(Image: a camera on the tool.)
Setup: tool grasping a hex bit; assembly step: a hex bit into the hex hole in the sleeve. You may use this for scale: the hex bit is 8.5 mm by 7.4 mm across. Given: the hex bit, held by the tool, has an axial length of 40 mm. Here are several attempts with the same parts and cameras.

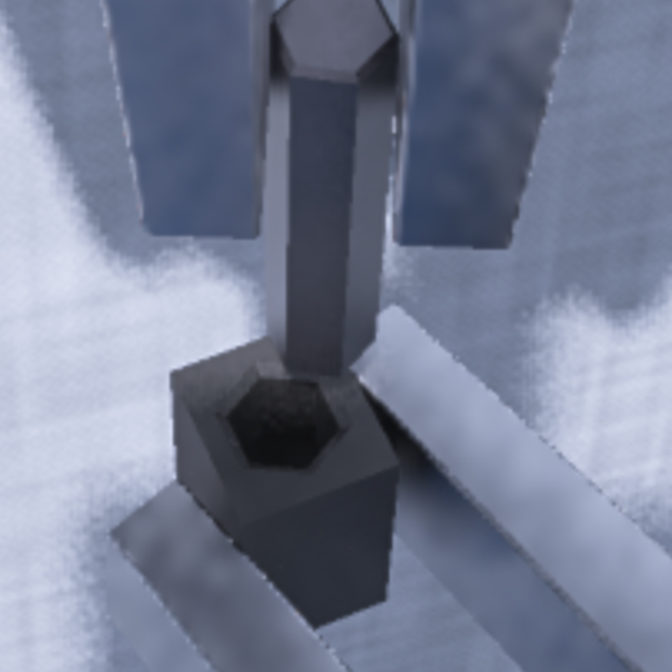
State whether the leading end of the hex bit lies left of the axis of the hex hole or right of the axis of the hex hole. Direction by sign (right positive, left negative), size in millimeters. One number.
2.6
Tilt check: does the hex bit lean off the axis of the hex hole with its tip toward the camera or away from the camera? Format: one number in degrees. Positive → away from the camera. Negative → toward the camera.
3
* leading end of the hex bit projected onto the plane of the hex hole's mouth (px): (318, 382)
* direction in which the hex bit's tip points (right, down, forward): [-0.01, 0.54, 0.84]

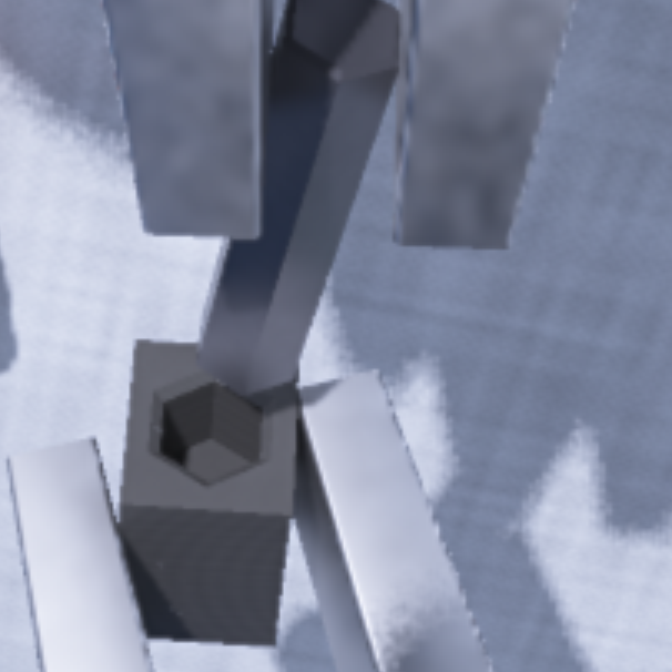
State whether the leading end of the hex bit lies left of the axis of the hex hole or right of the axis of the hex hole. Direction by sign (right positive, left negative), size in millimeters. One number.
2.2
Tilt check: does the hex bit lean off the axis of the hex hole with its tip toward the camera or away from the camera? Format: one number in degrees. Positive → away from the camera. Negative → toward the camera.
0
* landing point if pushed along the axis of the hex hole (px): (241, 404)
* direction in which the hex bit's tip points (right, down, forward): [-0.17, 0.58, 0.80]
